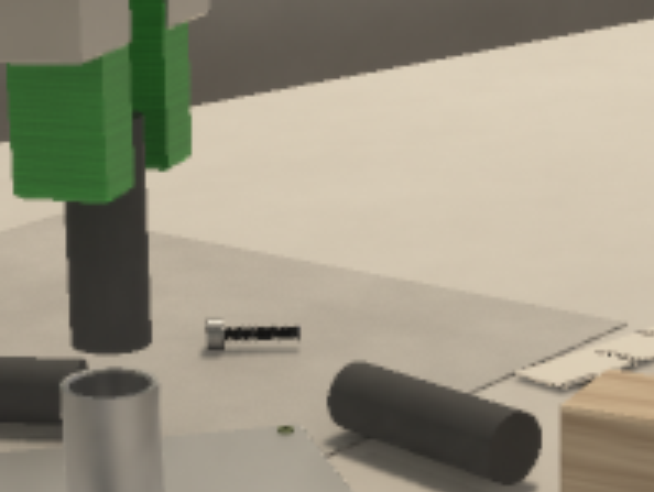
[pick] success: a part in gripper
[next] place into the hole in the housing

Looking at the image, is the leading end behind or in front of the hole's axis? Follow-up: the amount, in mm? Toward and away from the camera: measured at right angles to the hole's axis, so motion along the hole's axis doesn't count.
Can't tell exactly from this view: probably between 8 mm in front and 3 mm behind. A closer look or another angle would help.
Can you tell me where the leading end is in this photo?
[111, 342]
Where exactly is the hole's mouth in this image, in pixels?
[109, 382]
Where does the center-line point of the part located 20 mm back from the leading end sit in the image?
[107, 257]
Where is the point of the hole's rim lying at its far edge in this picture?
[108, 369]
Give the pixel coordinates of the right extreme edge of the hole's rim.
[150, 380]
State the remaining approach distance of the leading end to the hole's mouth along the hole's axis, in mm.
10 mm
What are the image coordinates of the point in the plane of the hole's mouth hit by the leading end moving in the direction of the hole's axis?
[113, 383]
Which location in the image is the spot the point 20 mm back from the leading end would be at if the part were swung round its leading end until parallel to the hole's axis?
[106, 258]
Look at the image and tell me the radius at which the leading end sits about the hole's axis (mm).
1
